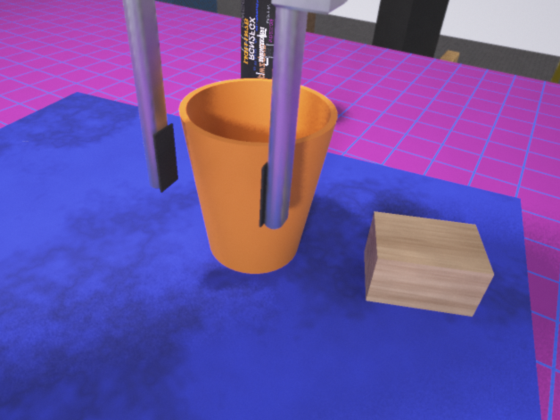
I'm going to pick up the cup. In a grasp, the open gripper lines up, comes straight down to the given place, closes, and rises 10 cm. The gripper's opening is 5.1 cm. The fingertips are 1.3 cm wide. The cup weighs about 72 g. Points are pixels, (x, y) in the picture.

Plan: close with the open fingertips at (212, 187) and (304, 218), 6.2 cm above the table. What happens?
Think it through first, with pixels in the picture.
Way in: a finger hits the cup at (203, 135).
Answer: A finger hits the cup on the way in.
